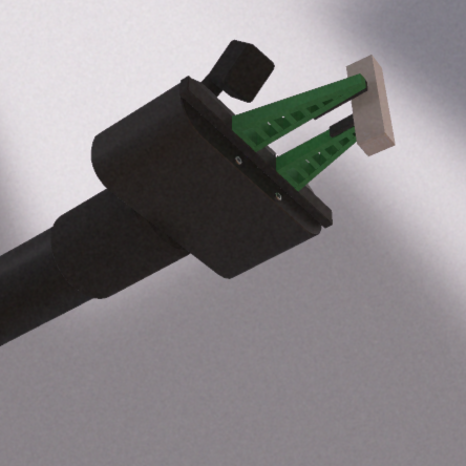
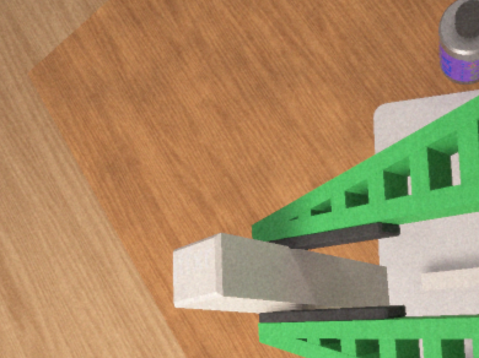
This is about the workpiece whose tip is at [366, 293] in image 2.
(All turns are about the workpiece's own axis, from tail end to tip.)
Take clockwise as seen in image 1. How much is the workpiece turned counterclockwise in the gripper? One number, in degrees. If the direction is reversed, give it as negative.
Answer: -5
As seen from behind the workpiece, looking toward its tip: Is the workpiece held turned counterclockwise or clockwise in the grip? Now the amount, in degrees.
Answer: 5° counterclockwise
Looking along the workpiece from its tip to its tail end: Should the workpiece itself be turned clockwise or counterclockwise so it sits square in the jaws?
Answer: Counterclockwise
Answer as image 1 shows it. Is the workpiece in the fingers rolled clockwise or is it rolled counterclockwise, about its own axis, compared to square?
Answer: Clockwise
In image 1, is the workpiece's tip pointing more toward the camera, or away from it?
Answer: Toward
